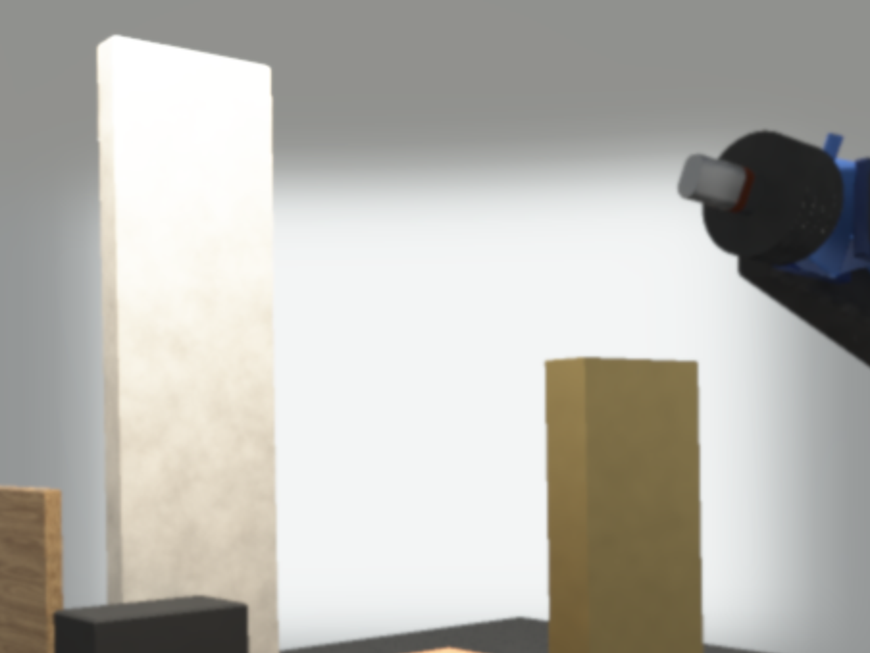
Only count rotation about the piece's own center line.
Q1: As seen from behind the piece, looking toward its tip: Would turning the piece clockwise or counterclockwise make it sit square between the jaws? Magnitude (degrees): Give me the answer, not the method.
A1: clockwise, 21°
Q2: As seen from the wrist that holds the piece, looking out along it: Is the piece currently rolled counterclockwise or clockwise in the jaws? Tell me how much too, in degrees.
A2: counterclockwise, 21°
